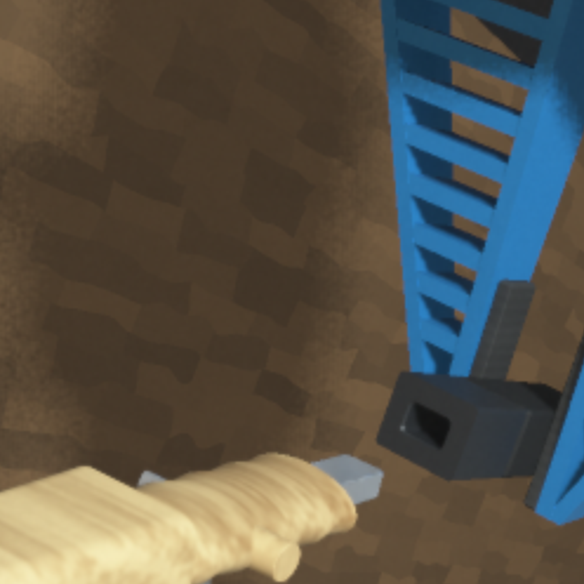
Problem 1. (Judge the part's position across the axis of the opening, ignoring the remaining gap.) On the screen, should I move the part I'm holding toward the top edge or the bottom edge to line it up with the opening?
top
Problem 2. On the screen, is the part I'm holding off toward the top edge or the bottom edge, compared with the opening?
bottom
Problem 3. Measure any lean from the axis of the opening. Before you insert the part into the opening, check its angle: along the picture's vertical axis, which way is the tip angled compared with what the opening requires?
Up
